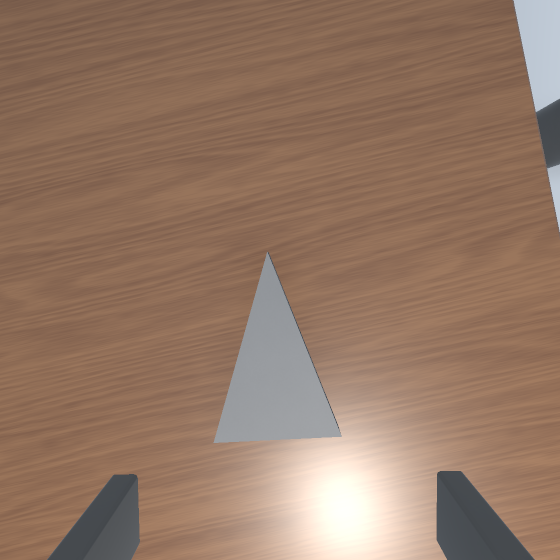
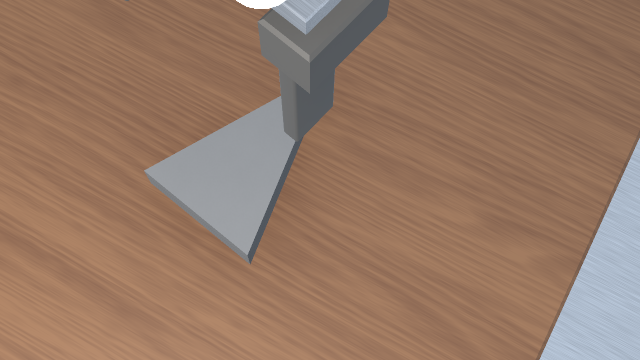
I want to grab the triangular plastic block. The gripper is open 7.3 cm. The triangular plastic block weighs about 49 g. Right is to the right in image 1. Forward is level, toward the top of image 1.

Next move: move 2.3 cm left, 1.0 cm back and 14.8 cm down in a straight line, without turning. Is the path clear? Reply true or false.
false
